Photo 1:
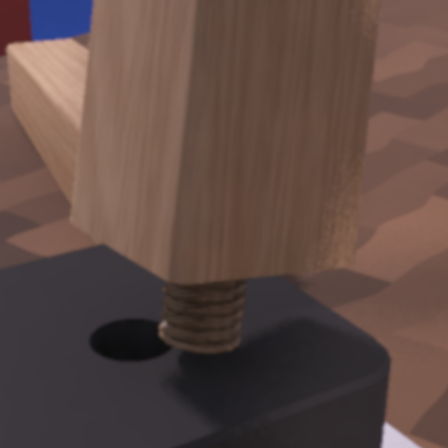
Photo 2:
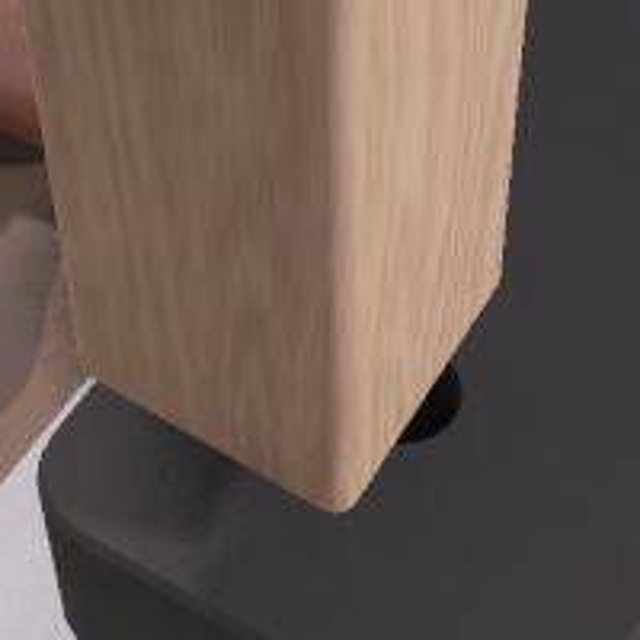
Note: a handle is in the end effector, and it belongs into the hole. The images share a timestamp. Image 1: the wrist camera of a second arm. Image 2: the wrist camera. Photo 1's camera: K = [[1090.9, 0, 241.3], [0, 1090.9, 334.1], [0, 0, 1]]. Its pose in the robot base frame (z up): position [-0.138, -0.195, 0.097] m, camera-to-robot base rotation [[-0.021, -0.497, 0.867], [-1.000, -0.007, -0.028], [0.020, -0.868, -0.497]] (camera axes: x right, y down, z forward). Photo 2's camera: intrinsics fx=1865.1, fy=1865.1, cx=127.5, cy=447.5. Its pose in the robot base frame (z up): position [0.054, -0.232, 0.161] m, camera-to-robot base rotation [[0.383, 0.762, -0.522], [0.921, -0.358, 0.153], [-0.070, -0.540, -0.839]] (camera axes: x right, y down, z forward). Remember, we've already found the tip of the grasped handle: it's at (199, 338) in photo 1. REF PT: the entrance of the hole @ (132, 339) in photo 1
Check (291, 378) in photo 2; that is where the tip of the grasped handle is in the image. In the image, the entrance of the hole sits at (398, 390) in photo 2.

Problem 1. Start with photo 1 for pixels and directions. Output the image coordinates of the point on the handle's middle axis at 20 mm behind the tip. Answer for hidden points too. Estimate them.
(217, 172)
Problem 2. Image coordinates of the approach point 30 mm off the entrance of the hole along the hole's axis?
(124, 99)
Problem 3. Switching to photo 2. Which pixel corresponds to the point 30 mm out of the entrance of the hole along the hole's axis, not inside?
(420, 150)
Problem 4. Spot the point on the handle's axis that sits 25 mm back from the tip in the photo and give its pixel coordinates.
(286, 234)
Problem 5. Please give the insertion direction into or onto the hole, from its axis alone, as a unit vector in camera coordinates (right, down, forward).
[0.07, 0.54, 0.84]
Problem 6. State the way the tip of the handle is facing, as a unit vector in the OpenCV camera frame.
[0.09, 0.38, 0.92]
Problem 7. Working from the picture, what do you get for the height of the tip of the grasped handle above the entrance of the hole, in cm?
0.22
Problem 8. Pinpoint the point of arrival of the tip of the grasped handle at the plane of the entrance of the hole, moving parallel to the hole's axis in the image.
(291, 393)
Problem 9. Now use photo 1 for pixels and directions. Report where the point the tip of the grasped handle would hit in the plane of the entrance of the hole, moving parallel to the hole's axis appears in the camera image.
(199, 354)
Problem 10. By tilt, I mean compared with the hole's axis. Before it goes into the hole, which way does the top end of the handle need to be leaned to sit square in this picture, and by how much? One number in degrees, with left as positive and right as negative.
6°
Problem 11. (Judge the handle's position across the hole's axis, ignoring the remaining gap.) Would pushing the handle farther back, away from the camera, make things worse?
No
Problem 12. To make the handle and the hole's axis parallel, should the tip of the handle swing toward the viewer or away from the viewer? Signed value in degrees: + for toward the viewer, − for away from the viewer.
-9
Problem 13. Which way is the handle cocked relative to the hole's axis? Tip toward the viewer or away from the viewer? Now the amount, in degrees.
9 deg toward
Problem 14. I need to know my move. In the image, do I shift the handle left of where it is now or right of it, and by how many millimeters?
Left of it, 8.0 mm
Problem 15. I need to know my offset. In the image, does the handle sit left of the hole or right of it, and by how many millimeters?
Right of it, 8.0 mm
